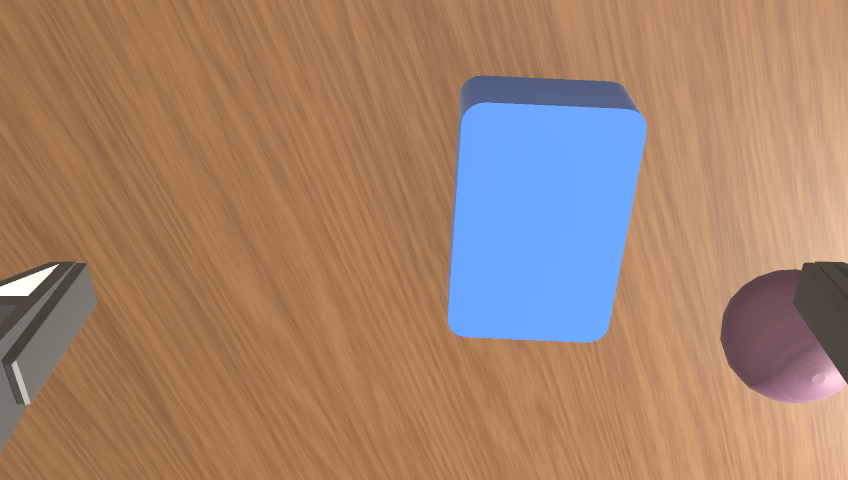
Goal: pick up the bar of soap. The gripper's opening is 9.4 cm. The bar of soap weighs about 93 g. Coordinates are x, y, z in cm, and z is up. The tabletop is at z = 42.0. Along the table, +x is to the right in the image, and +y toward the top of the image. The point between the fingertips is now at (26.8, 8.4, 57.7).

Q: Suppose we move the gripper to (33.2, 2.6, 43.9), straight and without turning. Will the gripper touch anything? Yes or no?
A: Yes

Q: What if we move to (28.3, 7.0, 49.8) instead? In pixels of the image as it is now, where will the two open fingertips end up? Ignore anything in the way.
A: (299, 147) and (710, 145)

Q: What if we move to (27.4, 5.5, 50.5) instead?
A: (264, 220) and (672, 219)
